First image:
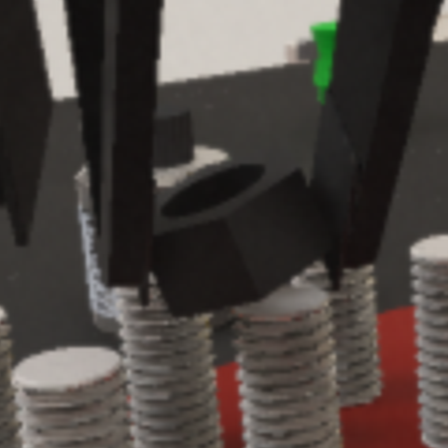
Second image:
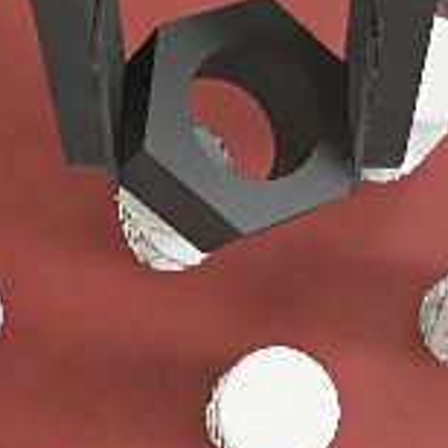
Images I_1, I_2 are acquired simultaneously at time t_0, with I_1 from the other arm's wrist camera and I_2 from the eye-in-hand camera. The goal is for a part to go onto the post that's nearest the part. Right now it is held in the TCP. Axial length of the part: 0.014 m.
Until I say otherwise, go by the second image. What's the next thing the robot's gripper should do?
Tilt the part's top 18° to the left, pivoting on its bottom. Shift the part 5 mm to the left and 3 mm toward the bottom of the picture. Then slide it straight on.
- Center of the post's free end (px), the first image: (280, 298)
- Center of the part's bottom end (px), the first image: (248, 270)
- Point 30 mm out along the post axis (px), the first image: (264, 105)
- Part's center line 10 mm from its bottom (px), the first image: (222, 211)
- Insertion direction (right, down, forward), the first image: [0.07, 0.95, 0.29]
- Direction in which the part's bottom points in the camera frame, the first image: [0.37, 0.86, 0.37]
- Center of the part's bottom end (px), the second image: (214, 141)
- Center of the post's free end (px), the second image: (173, 172)
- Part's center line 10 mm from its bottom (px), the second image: (244, 119)
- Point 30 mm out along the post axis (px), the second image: (175, 101)
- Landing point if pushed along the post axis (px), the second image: (212, 154)
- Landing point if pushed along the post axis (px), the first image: (251, 308)

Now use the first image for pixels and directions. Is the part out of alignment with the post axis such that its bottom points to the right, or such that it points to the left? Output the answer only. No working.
Right

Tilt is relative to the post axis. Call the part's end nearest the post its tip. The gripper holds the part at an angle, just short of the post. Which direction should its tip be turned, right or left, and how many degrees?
Left, 18 degrees
